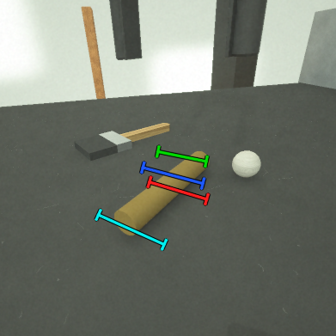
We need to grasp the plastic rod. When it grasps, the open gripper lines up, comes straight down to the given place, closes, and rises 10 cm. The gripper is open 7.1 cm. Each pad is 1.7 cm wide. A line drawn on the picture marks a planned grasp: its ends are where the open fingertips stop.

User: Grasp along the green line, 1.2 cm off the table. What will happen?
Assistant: A finger hits the plastic rod on the way in.
